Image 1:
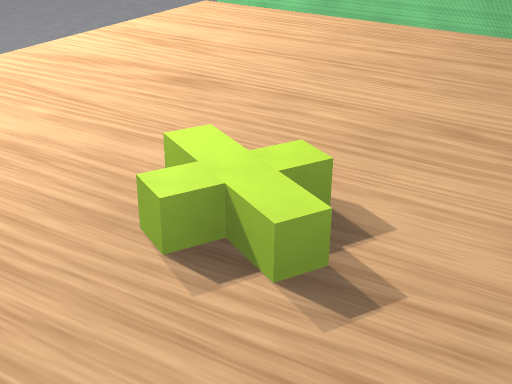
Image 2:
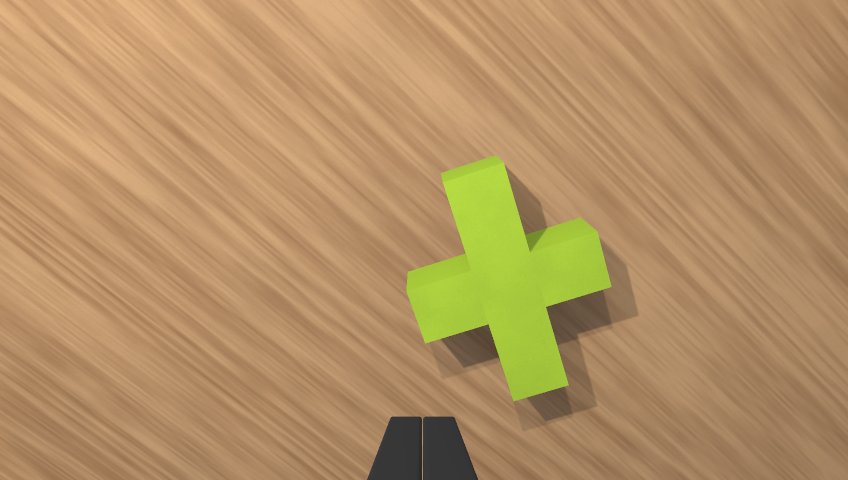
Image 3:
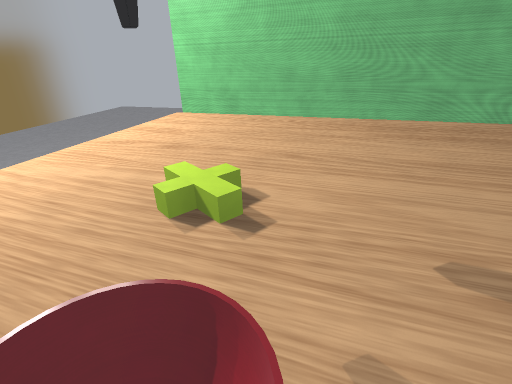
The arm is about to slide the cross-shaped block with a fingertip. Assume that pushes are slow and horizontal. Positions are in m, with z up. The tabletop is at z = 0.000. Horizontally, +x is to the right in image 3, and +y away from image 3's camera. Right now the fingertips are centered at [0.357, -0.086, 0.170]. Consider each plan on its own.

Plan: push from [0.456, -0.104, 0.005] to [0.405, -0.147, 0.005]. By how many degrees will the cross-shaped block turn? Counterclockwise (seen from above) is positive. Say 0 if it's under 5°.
-46

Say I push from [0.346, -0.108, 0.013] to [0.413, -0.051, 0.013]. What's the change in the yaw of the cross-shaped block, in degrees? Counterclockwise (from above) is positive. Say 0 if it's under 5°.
-48

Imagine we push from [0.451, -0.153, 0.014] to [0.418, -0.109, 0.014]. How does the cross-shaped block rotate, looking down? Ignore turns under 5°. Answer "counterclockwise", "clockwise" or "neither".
neither

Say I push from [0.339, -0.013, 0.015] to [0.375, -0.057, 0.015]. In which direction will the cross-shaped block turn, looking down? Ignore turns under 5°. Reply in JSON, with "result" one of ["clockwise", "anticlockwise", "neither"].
{"result": "neither"}

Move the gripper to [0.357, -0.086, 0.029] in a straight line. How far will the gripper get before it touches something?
All the way

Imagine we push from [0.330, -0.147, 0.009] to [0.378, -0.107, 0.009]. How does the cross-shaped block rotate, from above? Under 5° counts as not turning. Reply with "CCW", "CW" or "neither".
neither
